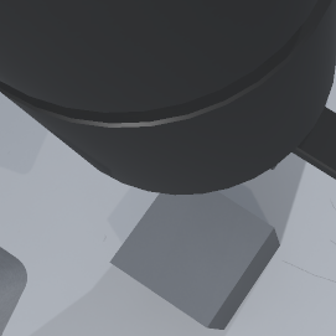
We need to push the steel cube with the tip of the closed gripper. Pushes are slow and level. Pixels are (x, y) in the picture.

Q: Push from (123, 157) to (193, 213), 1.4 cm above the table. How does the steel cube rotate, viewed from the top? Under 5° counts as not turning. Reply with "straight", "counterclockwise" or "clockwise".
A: clockwise
